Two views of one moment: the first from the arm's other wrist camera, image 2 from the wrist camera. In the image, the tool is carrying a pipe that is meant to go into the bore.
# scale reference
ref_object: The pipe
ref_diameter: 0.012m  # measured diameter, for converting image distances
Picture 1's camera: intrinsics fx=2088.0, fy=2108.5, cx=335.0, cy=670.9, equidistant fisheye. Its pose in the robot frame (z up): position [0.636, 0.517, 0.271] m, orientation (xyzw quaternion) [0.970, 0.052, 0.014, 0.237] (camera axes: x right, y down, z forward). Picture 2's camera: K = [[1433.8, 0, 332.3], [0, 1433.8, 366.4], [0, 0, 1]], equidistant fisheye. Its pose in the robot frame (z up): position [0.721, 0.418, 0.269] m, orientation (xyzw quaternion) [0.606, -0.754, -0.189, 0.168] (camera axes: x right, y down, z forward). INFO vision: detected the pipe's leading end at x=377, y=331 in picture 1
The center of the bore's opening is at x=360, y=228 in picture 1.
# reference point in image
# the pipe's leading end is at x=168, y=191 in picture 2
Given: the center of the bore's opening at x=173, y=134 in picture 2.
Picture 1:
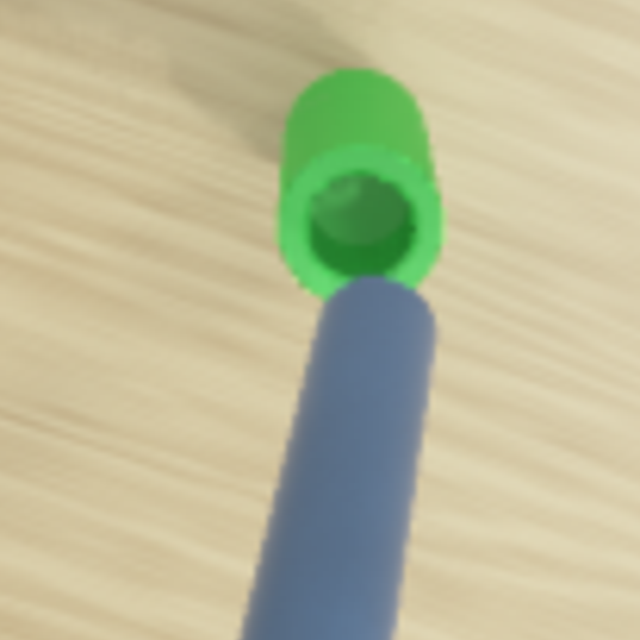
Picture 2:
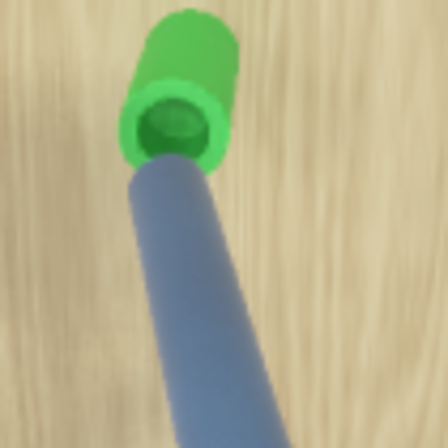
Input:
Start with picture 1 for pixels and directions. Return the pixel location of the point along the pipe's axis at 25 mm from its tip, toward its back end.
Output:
x=351, y=460
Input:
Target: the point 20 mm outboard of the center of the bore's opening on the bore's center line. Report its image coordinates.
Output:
x=363, y=281
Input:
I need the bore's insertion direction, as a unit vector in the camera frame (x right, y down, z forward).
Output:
[0.00, -0.46, 0.89]
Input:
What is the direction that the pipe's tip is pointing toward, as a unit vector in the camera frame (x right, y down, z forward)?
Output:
[0.11, -0.59, 0.80]
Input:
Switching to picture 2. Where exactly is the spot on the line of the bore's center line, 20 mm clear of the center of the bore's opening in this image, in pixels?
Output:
x=163, y=179
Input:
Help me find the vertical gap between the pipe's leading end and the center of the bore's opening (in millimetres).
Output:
29.8
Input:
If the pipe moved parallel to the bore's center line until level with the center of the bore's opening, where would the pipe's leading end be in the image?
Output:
x=182, y=123
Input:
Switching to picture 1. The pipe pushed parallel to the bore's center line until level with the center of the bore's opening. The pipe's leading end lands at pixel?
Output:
x=371, y=247
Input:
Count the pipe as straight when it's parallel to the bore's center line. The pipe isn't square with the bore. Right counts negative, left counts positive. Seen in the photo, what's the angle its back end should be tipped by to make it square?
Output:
-7°
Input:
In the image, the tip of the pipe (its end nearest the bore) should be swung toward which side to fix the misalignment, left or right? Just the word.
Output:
left
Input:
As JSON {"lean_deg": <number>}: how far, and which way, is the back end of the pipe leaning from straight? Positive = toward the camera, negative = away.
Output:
{"lean_deg": -9}
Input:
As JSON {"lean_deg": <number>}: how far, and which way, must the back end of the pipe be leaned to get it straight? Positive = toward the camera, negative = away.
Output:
{"lean_deg": 9}
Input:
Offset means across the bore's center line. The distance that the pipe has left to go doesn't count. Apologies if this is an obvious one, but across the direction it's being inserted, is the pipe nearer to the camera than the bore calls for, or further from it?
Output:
further
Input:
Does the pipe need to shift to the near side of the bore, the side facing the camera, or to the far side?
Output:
near
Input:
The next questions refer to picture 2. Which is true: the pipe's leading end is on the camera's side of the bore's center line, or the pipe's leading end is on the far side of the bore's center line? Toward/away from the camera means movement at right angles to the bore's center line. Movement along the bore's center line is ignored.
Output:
camera's side
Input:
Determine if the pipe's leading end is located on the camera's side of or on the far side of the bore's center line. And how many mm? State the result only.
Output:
2.2 mm to the camera's side
